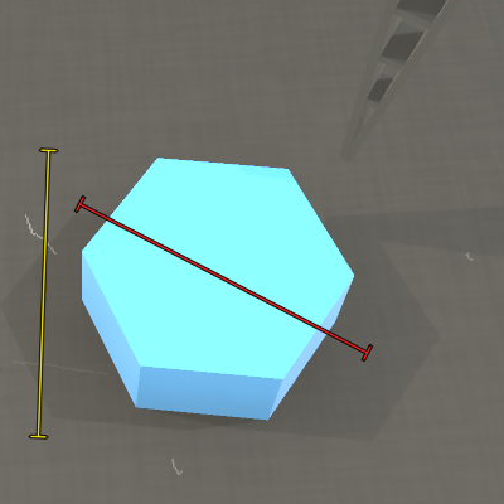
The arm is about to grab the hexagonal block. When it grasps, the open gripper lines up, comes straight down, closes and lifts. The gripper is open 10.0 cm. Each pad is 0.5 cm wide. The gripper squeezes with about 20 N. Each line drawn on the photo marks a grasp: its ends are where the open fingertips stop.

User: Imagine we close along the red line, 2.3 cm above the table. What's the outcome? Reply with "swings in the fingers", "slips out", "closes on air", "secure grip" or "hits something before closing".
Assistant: secure grip
